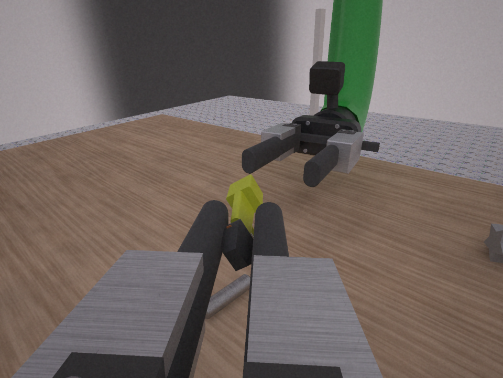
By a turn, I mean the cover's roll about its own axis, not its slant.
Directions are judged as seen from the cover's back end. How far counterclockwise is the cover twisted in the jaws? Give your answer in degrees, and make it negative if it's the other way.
+31

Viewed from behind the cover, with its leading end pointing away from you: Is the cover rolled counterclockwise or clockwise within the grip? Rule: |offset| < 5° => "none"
Counterclockwise

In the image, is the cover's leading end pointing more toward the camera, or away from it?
Away
